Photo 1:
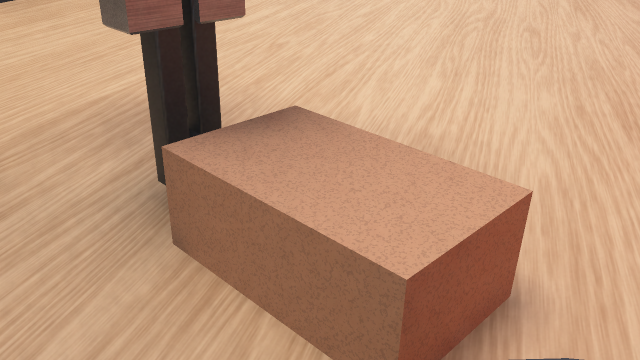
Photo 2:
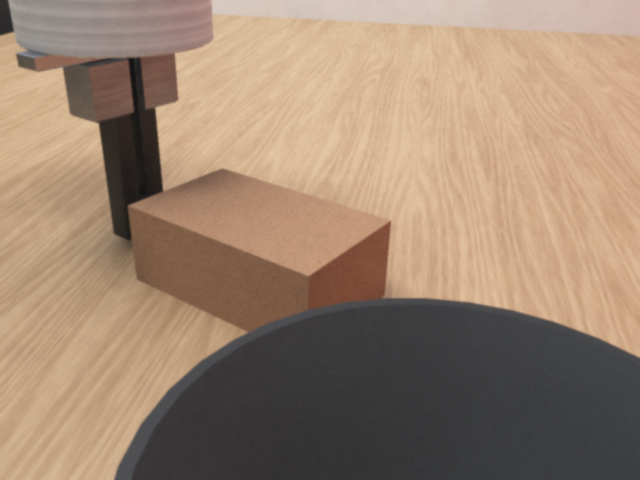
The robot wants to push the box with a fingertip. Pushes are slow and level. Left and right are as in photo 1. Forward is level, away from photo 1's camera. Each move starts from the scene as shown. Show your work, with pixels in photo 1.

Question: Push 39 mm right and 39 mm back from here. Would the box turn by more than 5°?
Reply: Center of mass: (333, 220)
Path: (192, 177) to (283, 229)
The line of the push goes through the center of mass.
That leaves almost no lever to turn it.
Answer: No

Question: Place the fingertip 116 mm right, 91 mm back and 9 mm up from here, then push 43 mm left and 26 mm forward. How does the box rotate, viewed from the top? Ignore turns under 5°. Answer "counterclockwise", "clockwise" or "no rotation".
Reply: Center of mass: (333, 220)
Path: (568, 311) to (389, 251)
The line of the push goes through the center of mass.
That leaves almost no lever to turn it.
Answer: no rotation

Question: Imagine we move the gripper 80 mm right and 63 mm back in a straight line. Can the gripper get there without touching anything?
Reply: Path of the gripper's tip: (192, 177) to (409, 273)
Height above the table: 4 mm to 4 mm
After 25 mm, a finger hits the box at (232, 125).
Answer: No.

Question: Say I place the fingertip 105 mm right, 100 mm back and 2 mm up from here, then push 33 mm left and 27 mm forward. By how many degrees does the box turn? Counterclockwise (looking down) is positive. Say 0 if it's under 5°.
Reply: Center of mass: (333, 220)
Path: (533, 359) to (388, 289)
Looking along the push, its line passes 4 mm left of the center of mass.
That leaves almost no lever to turn it.
Answer: 0

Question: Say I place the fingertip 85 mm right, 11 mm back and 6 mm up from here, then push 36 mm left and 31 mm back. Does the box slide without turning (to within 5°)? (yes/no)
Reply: Center of mass: (333, 220)
Path: (405, 180) to (311, 220)
Looking along the push, its line passes 14 mm right of the center of mass.
Pushing on the right turns it counterclockwise.
Answer: no
